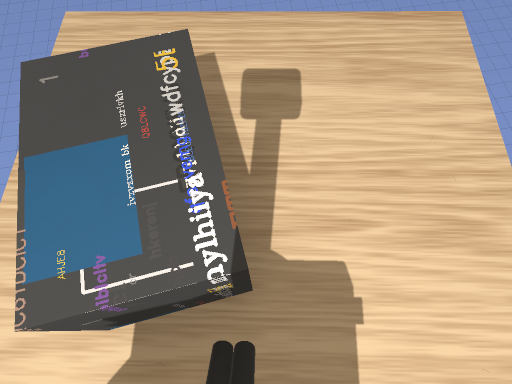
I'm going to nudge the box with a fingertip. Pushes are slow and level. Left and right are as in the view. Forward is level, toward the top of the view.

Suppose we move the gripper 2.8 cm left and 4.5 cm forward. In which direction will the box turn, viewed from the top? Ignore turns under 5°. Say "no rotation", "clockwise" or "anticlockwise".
no rotation

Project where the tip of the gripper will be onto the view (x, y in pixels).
(170, 234)

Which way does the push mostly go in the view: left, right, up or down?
up

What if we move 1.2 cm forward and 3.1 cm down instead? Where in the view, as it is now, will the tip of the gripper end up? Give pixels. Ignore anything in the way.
(239, 318)
